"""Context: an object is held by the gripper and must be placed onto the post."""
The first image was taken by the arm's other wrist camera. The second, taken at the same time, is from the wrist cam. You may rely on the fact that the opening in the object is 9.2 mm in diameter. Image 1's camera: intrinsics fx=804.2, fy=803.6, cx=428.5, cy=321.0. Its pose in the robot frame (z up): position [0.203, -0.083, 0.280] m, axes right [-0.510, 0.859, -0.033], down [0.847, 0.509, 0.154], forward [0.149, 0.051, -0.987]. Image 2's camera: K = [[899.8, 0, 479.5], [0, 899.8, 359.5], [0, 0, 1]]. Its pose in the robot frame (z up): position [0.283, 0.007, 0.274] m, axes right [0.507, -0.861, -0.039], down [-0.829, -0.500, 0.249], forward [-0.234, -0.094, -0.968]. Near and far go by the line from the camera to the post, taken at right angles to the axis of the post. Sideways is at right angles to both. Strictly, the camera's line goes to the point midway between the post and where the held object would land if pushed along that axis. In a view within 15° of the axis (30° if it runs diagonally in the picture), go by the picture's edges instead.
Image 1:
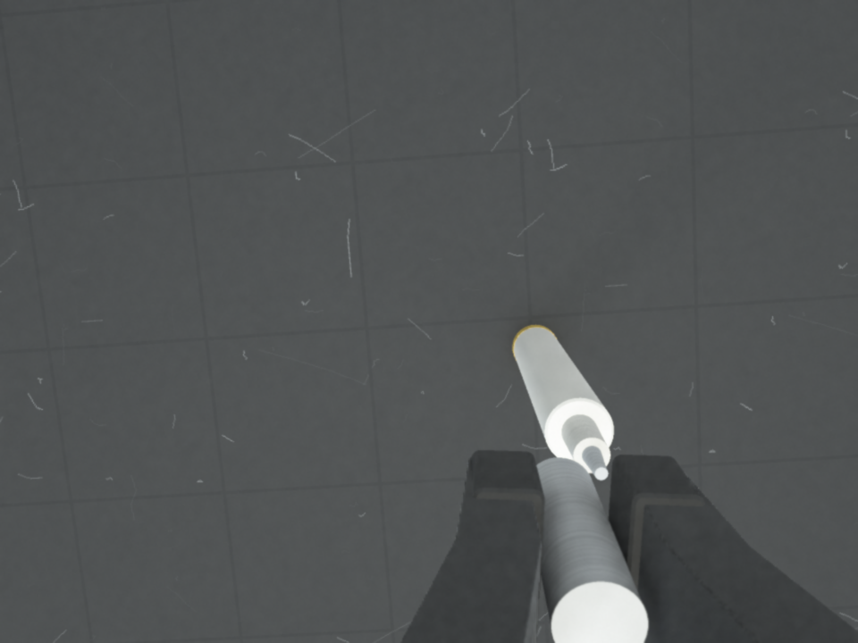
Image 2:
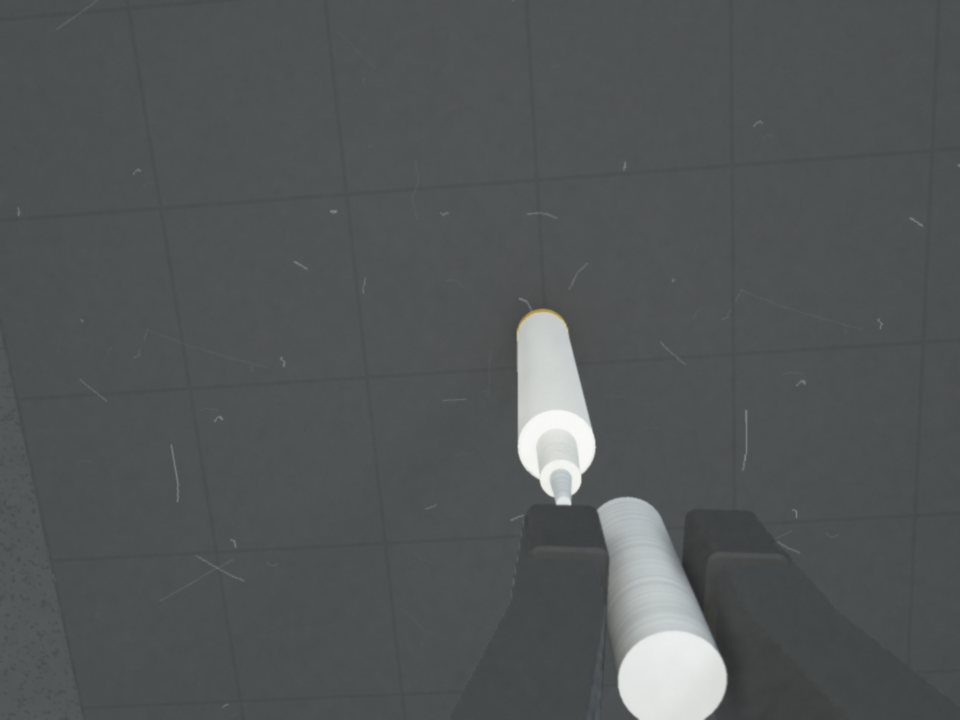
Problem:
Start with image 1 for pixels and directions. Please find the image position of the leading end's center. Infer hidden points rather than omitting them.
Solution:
(558, 488)
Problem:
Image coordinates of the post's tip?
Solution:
(601, 473)
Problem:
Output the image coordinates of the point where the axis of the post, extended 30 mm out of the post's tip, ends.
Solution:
(636, 540)
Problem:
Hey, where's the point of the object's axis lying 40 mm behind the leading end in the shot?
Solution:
(595, 612)
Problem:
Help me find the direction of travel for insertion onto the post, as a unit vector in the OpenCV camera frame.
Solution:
[0.03, -0.15, 0.99]
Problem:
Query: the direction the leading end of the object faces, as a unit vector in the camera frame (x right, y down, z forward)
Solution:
[0.04, -0.20, 0.98]
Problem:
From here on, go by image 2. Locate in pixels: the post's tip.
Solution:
(563, 503)
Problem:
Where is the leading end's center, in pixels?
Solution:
(625, 532)
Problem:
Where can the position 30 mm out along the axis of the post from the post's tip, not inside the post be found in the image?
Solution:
(574, 590)
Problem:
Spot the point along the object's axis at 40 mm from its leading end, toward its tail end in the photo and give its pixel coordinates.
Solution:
(667, 666)
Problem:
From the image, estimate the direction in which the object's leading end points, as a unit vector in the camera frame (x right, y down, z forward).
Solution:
[0.04, -0.20, 0.98]
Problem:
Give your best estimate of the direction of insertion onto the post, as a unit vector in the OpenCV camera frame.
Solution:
[0.04, -0.25, 0.97]
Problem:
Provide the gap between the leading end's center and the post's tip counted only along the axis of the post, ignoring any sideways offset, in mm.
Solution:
9.9 mm
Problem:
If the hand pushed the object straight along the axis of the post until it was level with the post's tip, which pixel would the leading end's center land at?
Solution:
(619, 507)
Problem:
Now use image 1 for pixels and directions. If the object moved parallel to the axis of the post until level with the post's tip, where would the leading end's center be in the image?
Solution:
(552, 470)
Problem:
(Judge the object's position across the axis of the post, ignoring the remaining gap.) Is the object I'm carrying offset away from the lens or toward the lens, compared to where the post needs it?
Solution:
It's offset toward the lens.
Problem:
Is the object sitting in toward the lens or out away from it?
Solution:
in
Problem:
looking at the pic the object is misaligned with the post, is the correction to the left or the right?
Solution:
to the right
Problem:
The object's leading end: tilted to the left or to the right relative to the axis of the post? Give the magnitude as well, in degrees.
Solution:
right, 1°
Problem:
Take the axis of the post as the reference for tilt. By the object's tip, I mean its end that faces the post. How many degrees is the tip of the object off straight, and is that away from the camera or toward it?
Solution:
2°, toward the camera
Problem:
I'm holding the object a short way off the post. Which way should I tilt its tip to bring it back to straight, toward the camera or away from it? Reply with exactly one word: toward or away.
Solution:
away
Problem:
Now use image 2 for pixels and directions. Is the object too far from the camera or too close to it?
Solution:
Too far from the camera, by 2.5 mm.
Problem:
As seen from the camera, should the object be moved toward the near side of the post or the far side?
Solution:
near
